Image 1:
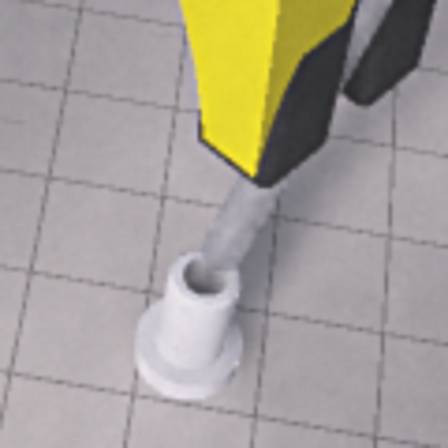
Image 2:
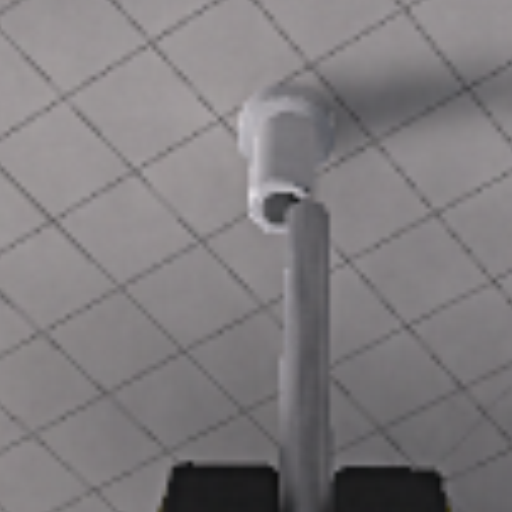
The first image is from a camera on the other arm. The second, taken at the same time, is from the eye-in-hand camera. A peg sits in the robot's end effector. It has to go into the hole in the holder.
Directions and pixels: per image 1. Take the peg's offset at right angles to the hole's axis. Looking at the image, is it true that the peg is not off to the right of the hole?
No

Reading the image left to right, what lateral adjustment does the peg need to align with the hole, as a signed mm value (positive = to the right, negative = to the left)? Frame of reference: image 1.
-0.9 mm

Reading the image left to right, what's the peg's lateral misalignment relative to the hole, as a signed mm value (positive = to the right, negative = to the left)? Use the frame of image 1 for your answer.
+0.9 mm

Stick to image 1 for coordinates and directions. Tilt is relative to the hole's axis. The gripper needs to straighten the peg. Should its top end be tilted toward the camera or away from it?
away

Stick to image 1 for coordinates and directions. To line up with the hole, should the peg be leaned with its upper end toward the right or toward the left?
Its upper end should be leaned toward the left.

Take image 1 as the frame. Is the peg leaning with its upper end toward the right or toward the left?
Its upper end is leaning toward the right.

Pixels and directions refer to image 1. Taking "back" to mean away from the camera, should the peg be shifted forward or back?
forward

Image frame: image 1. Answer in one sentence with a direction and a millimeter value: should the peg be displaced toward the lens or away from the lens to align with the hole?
It should be displaced 2.5 mm toward the lens.
